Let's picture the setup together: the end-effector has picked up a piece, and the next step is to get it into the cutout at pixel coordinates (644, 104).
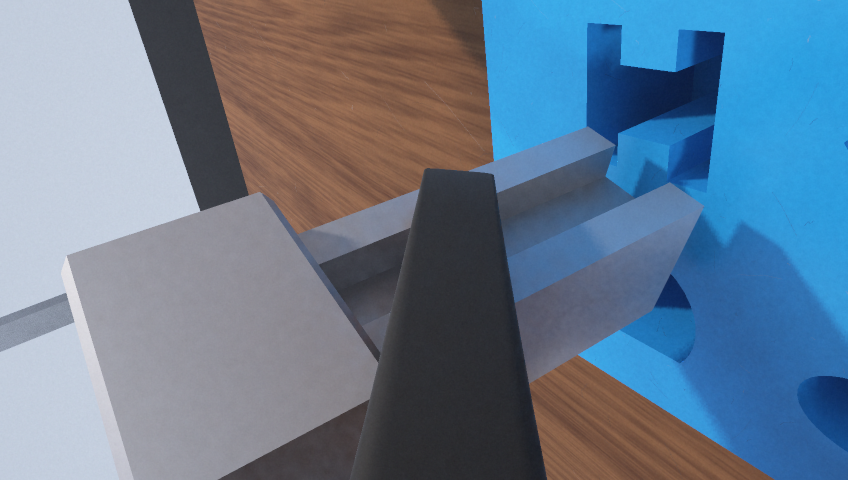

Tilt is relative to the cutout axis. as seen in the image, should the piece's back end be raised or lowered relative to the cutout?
it should be lowered.
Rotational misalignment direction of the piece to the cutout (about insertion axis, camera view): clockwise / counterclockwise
clockwise
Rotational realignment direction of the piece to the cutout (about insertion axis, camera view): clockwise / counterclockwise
counterclockwise
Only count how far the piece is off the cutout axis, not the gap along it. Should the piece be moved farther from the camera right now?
No
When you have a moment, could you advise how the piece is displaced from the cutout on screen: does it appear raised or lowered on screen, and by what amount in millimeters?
Lowered, 13 mm
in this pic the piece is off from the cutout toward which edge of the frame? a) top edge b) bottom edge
b
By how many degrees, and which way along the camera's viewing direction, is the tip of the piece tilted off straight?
2° toward the camera
